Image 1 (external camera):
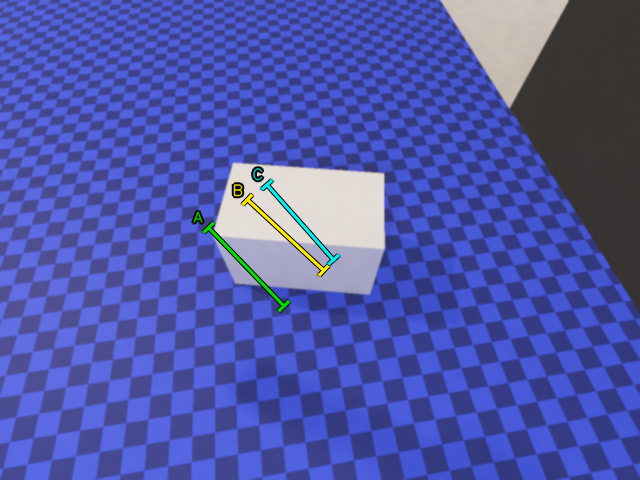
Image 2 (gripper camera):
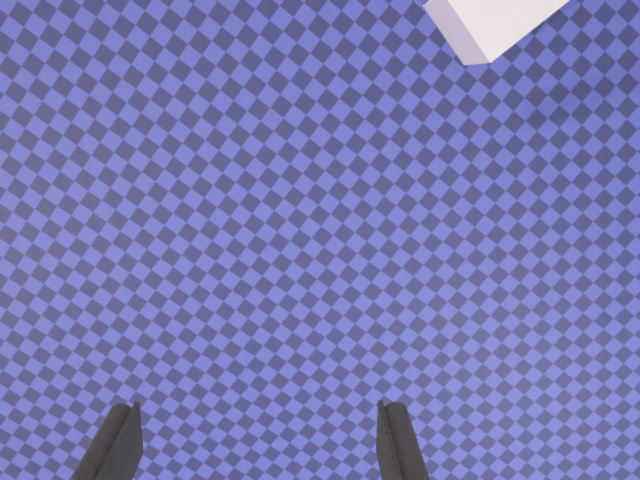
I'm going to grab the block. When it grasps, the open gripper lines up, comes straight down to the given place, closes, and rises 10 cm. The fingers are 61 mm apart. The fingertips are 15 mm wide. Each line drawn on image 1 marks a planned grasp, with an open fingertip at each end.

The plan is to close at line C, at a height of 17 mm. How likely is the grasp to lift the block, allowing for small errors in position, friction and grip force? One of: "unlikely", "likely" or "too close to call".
unlikely
